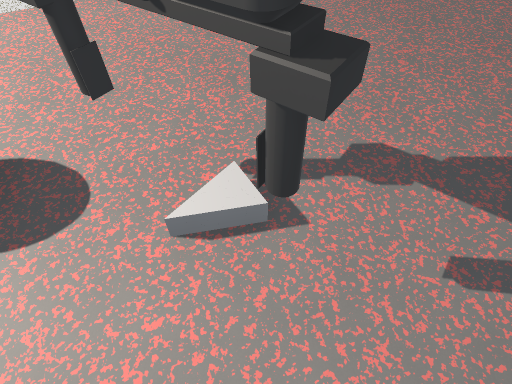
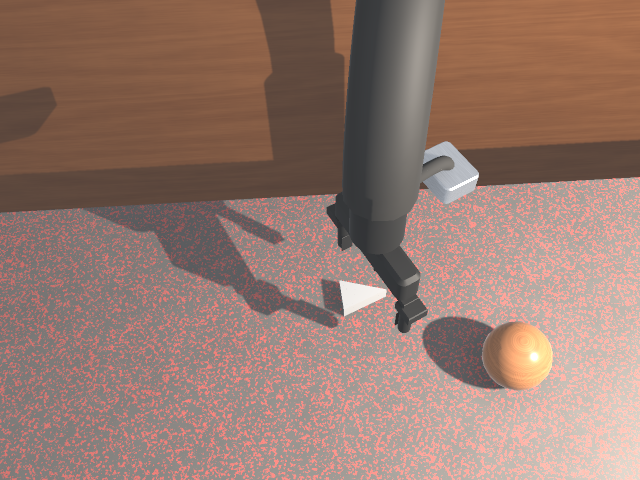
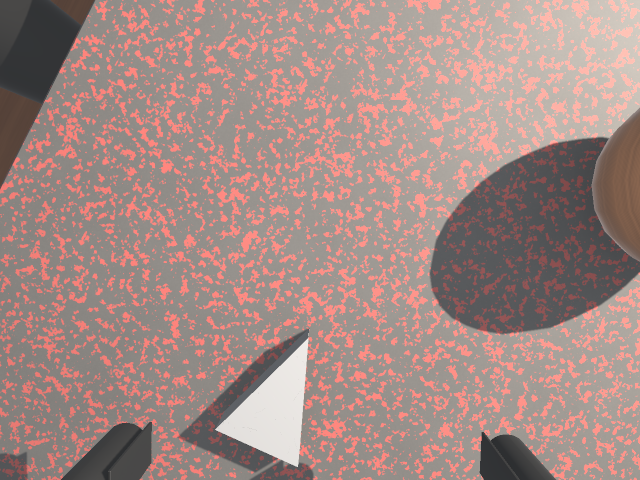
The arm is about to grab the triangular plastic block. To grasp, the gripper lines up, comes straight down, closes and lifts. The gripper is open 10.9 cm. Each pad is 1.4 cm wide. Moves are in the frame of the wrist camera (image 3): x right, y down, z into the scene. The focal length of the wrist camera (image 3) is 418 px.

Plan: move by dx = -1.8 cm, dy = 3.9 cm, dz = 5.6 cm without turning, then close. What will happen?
The fingers miss it, and close on air.

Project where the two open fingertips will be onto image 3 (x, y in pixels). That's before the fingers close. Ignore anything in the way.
(161, 467) and (395, 474)

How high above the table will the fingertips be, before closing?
0.5 cm

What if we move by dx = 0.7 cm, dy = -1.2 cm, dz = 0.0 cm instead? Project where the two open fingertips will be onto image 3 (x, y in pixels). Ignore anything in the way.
(171, 405) and (500, 415)

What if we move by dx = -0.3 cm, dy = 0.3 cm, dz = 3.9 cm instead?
(182, 404) and (438, 412)
